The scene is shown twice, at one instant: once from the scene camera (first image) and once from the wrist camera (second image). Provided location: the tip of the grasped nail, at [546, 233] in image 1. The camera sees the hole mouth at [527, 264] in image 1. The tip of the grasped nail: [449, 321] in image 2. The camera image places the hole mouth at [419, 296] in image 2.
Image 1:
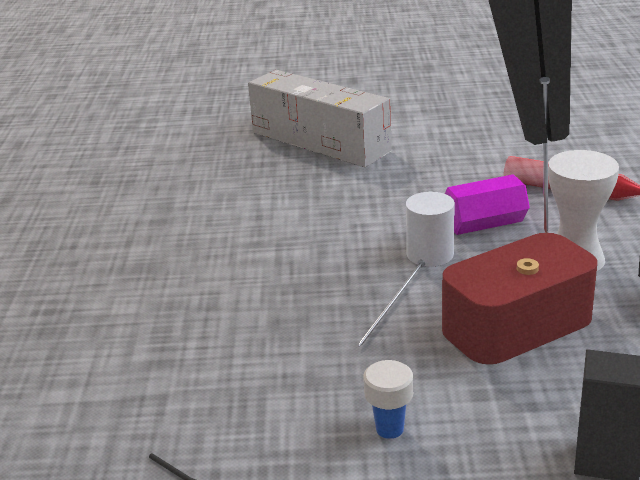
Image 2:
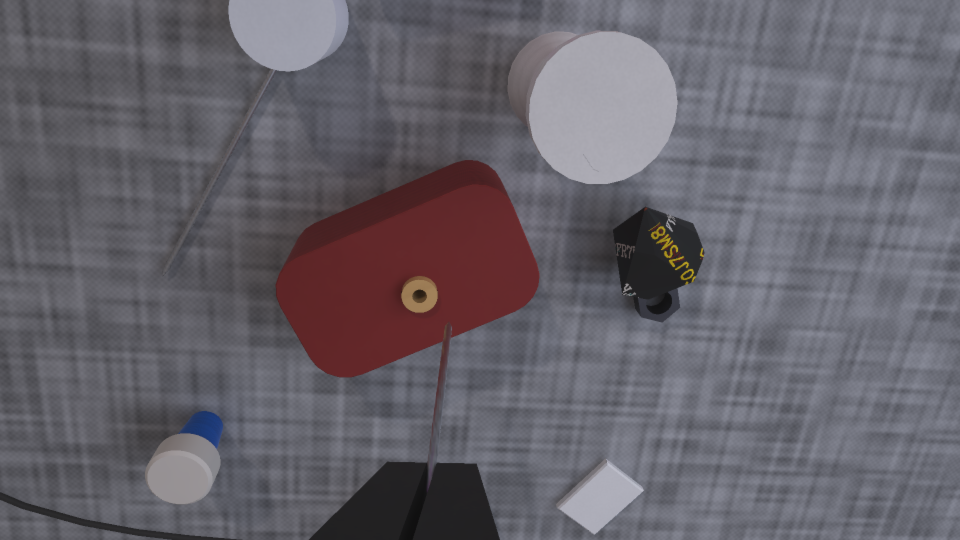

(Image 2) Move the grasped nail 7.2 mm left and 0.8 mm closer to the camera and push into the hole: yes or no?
No. Swing the grasped nail's tail end 6° right and 6° closer to the camera, pivoting on its tip. Then make that move, and guide it straight in.
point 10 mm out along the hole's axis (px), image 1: [528, 244]
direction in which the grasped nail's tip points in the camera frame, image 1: [0.15, 0.78, 0.60]
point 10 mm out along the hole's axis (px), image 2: [419, 311]
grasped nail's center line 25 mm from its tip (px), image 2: [441, 382]
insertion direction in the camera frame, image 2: [-0.08, -0.35, 0.93]
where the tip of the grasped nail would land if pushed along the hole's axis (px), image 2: [446, 298]
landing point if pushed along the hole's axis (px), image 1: [544, 263]

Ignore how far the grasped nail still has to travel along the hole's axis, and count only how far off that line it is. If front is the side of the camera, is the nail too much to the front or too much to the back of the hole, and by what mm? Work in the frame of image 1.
Too much to the back, 1.7 mm.
